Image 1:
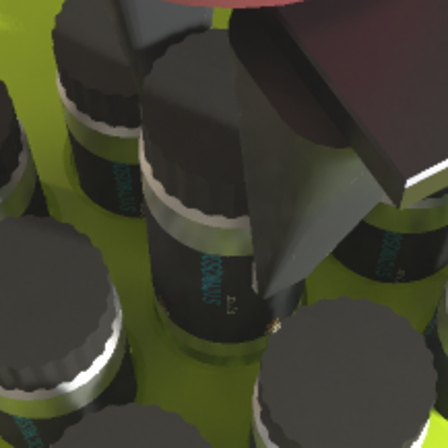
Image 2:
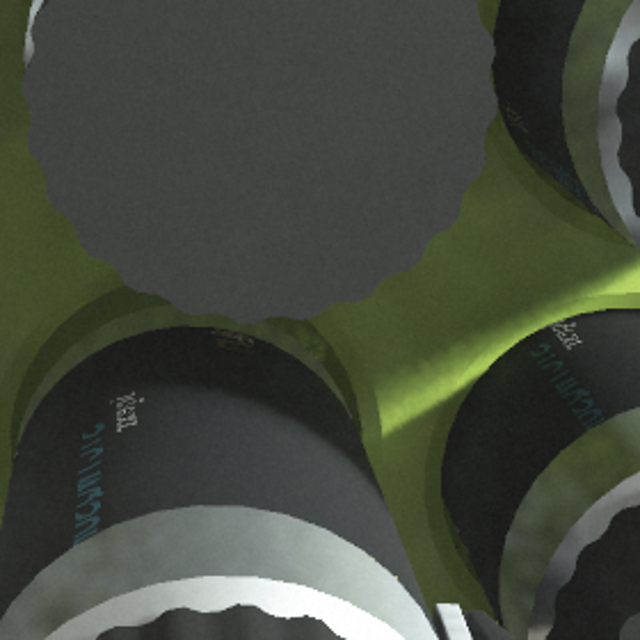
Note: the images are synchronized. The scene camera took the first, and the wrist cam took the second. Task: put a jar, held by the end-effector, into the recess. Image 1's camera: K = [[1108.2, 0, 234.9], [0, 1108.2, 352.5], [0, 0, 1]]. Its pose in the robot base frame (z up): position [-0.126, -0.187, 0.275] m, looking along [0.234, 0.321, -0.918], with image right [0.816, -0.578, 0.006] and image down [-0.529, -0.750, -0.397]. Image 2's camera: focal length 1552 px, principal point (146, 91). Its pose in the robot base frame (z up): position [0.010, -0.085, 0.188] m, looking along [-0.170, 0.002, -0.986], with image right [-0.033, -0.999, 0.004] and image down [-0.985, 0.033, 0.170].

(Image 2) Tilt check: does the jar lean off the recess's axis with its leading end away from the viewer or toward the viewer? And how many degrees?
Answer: Away, 1°
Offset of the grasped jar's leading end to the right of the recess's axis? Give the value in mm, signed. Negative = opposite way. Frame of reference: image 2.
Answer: -0.1
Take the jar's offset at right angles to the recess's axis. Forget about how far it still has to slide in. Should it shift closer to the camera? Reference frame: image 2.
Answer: Yes
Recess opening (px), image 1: (230, 294)
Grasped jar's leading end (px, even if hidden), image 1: (228, 291)
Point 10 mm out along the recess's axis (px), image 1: (230, 275)
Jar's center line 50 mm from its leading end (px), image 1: (231, 180)
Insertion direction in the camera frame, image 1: [-0.01, 0.40, 0.92]
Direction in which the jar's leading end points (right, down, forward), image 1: [-0.02, 0.40, 0.92]
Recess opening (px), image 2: (186, 448)
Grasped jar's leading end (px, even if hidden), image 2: (186, 462)
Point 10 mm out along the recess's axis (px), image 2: (189, 487)
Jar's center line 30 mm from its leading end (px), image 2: (199, 598)
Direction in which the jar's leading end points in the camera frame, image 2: [-0.01, -0.16, 0.99]
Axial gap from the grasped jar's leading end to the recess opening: 2.1 mm
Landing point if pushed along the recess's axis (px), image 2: (185, 454)
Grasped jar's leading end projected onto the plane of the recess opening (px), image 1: (228, 295)
